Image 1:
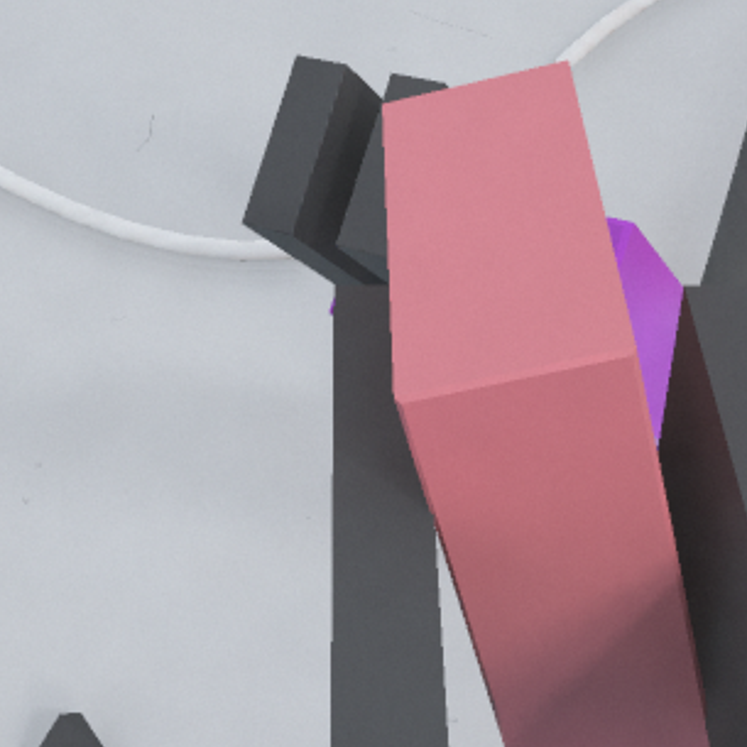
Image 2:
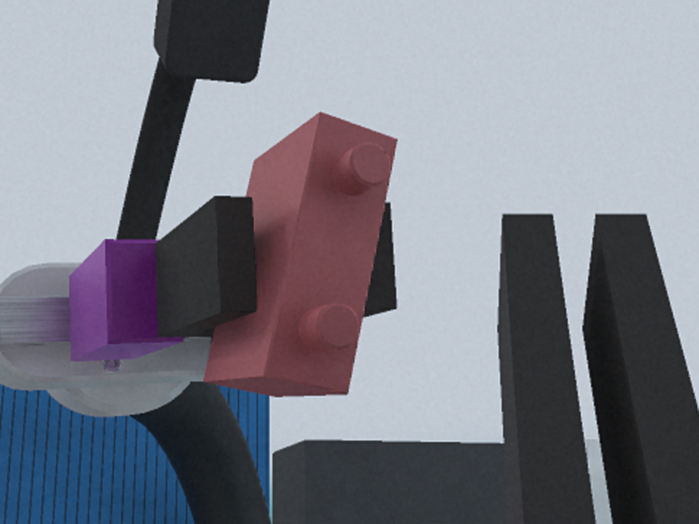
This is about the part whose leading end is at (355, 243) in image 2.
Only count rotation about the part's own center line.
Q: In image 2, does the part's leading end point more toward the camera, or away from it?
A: toward
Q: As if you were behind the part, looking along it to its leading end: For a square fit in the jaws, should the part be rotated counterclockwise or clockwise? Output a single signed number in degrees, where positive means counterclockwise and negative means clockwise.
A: -15.0
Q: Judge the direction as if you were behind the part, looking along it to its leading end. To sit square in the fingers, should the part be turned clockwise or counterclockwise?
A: clockwise
